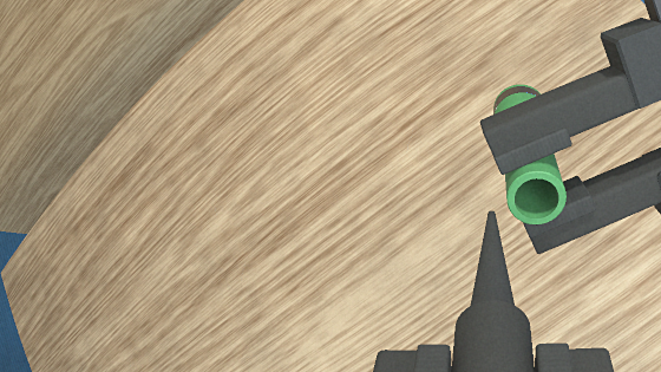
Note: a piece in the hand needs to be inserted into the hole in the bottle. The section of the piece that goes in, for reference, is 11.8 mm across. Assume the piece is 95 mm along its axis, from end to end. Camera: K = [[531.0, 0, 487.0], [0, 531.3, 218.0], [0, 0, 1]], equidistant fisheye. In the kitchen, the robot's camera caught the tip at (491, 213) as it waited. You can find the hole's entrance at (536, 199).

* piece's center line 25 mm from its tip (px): (492, 256)
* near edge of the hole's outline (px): (535, 178)
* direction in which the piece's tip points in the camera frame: [0.00, -0.47, 0.88]
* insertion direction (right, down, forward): [0.00, -0.47, 0.88]
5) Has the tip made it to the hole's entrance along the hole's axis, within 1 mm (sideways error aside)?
yes
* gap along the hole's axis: 0.2 mm
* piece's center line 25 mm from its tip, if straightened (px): (492, 256)
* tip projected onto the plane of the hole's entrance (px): (491, 213)
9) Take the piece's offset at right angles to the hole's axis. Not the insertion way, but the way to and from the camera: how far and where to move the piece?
3.6 mm closer to the camera
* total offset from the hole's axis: 14.8 mm
